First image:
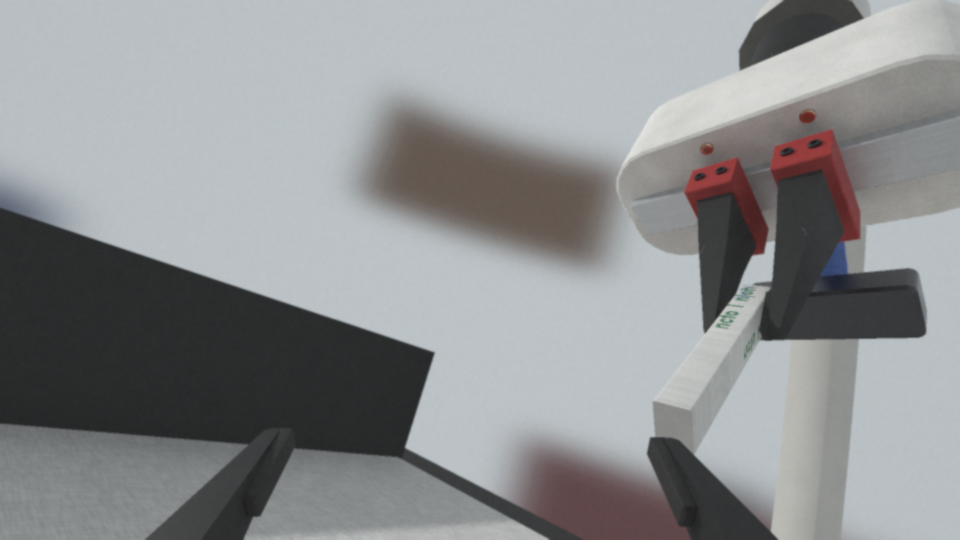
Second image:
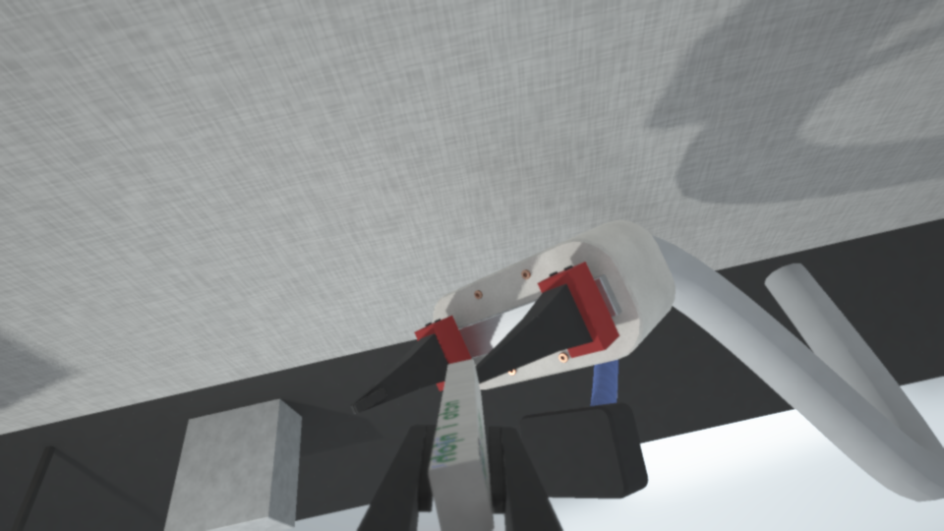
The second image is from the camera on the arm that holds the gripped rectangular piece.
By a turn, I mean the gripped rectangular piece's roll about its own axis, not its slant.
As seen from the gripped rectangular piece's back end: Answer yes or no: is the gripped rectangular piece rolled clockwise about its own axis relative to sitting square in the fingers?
no
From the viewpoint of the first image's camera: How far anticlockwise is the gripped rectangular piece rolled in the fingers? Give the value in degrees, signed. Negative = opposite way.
-14
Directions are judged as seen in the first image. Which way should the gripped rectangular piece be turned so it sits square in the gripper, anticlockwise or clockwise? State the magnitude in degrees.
anticlockwise, 14 degrees
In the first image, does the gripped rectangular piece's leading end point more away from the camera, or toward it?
toward
